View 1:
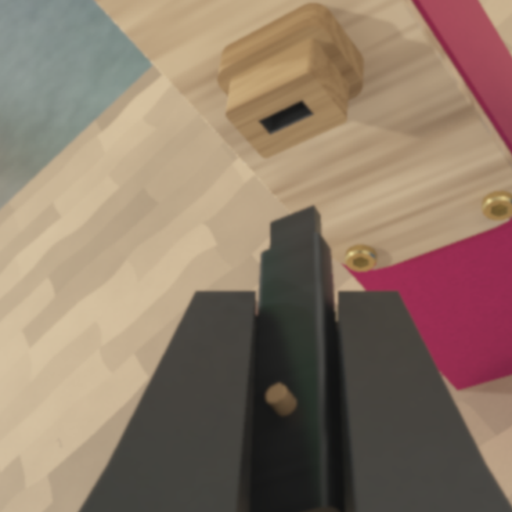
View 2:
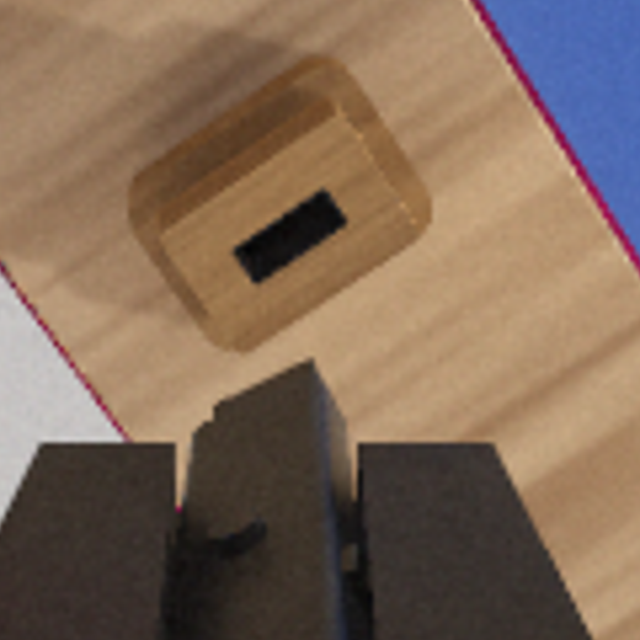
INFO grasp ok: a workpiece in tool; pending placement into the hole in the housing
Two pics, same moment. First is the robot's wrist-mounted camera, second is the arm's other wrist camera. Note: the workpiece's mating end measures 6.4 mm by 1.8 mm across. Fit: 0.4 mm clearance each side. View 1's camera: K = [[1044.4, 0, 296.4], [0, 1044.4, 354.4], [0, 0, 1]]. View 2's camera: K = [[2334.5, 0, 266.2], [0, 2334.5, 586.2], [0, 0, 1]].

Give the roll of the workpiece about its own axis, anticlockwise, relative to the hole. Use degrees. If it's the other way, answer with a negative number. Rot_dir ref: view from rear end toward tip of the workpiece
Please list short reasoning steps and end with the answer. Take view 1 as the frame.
Across its tip, its midline runs from (273,226) to (317,208)
Matched to the hole, that would run from (274,228) to (316,207)
So it's rolled about 6° clockwise
=> -6

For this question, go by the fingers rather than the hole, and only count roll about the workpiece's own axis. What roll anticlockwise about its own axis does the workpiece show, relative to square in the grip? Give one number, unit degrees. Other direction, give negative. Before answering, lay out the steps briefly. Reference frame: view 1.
Across its tip, its midline runs from (273,226) to (317,208)
Square in the fingers, that would run from (270,217) to (320,217)
So it's rolled about 27° anticlockwise
=> +27

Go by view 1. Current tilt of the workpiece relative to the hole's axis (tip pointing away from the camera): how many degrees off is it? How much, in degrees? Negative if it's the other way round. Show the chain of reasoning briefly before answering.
If it were straight, the workpiece would be seen about 47° from end-on
It's seen about 42° from end-on
Its rear end leans 47 - 42 = 5° nearer to the camera, so its tip points further from the camera
=> +5

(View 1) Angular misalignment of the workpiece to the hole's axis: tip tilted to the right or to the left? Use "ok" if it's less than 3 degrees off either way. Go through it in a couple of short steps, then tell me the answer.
Tip at (295,217)
30 mm back along its center line: (297,405)
If it were straight, that would be at (275,417)
The difference has a component of 19.8 px to the right
At about 9.18 px/mm, that's 19.8 / 9.18 = 2.2 mm
Its rear end leans asin(2.2 / 30) = 4° that way, so its tip points to the left
=> Left

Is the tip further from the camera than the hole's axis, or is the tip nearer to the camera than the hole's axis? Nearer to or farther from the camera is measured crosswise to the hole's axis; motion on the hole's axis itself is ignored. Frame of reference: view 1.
Nearer

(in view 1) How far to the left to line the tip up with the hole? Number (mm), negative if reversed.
+2.7

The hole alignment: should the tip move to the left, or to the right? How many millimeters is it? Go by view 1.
Left, 2.7 mm
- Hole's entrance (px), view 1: (285,117)
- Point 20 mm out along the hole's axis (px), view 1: (274,220)
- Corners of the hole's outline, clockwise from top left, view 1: (260,121), (301,101), (312,113), (270,133)
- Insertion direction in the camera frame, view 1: [0.07, -0.81, 0.59]
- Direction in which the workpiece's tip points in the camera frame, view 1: [-0.01, -0.76, 0.65]
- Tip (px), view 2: (270,392)
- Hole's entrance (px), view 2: (289,237)
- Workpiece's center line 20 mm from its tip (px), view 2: (267,533)
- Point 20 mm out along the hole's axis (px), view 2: (316,312)
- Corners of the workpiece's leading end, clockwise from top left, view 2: (214,402), (311,356), (325,382), (229,428)
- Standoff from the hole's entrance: 23.1 mm
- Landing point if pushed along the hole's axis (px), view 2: (245,294)
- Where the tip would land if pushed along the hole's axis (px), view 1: (307,96)
